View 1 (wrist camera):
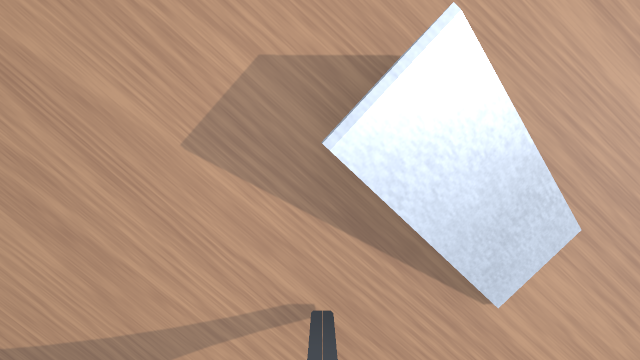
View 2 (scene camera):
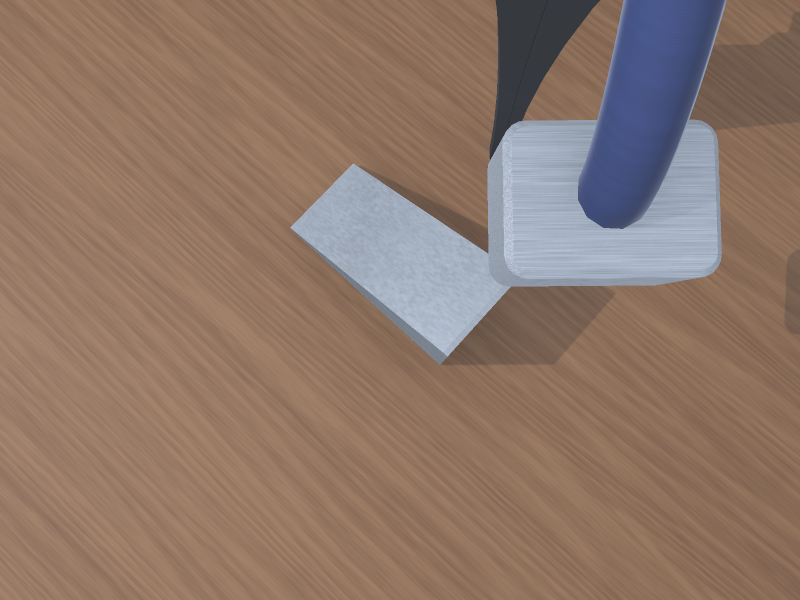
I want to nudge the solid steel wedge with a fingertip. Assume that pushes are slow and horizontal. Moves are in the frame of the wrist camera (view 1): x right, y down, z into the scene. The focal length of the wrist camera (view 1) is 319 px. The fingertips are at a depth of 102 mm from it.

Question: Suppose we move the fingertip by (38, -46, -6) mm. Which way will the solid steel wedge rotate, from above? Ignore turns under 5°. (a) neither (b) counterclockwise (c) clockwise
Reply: b
